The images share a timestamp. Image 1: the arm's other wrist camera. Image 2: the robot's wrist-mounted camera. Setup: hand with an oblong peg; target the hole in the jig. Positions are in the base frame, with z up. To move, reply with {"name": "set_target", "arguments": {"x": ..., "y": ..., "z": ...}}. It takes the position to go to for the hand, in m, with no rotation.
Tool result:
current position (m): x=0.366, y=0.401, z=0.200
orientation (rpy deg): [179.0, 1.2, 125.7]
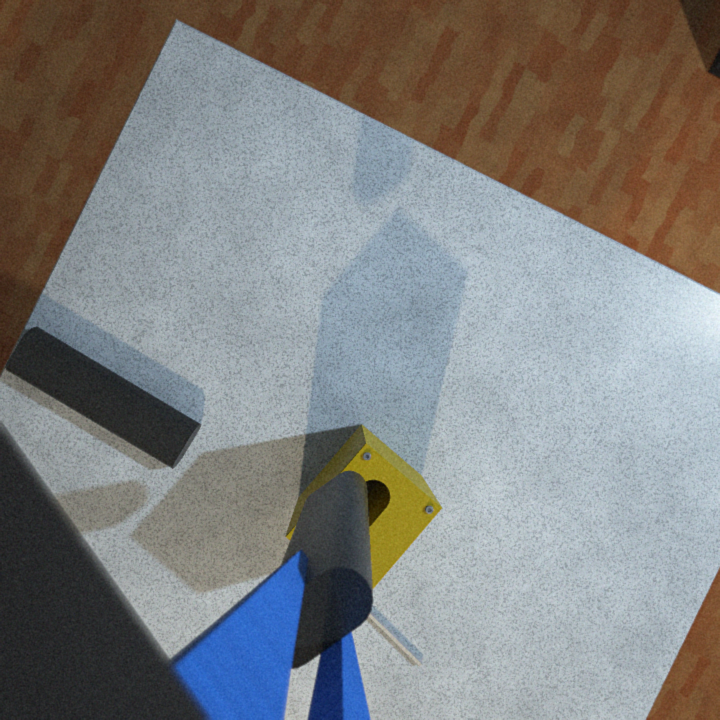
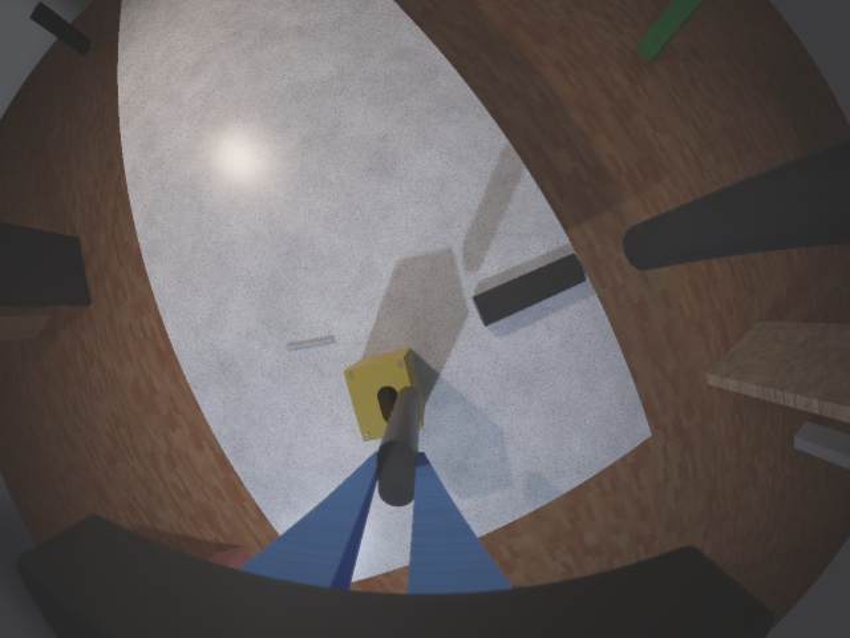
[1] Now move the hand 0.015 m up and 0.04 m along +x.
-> {"name": "set_target", "arguments": {"x": 0.406, "y": 0.401, "z": 0.215}}
